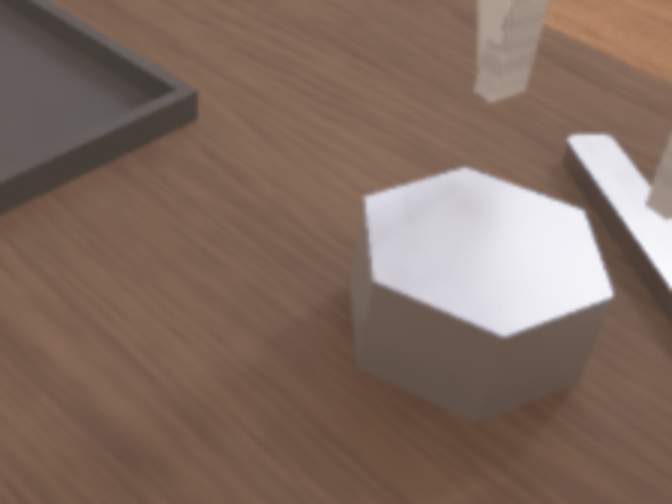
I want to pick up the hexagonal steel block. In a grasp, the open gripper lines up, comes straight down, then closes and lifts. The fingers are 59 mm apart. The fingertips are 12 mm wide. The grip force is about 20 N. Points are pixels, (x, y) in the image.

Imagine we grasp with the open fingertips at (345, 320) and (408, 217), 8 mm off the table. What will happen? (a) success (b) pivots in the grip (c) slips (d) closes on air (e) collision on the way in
e
